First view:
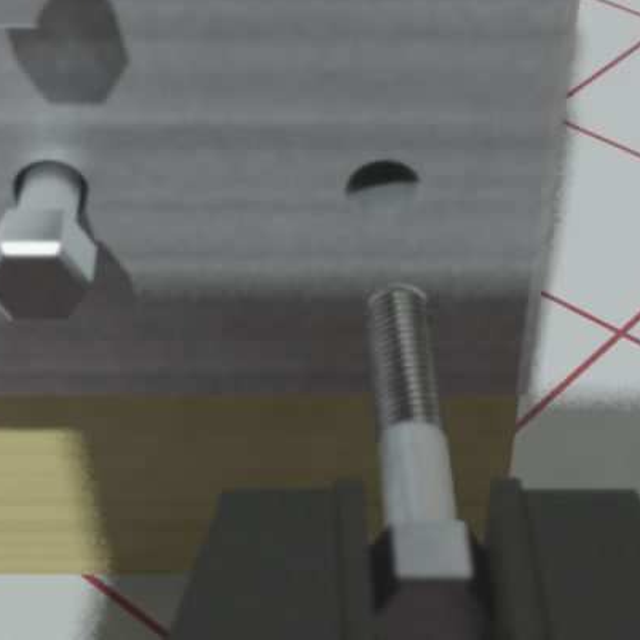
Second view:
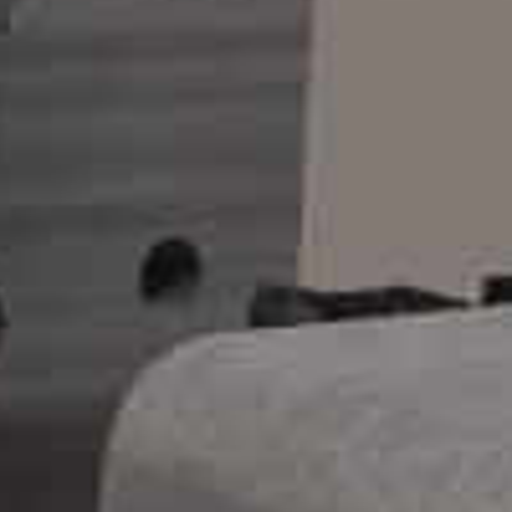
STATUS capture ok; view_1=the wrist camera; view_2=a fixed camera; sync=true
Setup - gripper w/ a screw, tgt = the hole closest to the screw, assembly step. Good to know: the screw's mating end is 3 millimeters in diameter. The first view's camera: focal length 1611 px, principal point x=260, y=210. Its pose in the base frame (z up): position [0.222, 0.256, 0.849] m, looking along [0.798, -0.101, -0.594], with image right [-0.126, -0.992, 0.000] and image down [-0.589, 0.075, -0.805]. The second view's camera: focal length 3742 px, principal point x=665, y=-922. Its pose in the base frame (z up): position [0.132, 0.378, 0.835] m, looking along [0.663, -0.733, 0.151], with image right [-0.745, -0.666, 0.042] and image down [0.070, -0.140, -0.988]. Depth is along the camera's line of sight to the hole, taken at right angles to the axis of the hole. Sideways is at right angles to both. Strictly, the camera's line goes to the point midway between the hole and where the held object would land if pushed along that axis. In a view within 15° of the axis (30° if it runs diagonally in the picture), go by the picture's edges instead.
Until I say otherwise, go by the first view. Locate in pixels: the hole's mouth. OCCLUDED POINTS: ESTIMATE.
x=383, y=191
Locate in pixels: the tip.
x=397, y=307
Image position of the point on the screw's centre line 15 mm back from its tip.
x=423, y=552
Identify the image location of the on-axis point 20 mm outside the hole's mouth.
x=413, y=476
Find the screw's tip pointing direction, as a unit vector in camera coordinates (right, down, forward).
[0.00, -0.59, 0.80]
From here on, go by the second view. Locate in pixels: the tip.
x=269, y=308
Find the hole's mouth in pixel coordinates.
x=171, y=276
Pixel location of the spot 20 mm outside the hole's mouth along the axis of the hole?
x=398, y=339
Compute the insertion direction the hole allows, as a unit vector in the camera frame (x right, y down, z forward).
[-0.65, 0.09, 0.75]
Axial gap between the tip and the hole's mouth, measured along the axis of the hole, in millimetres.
8.9 mm
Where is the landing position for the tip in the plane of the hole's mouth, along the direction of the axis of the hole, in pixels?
x=172, y=281
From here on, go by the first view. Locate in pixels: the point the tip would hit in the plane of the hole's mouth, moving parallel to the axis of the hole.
x=385, y=196
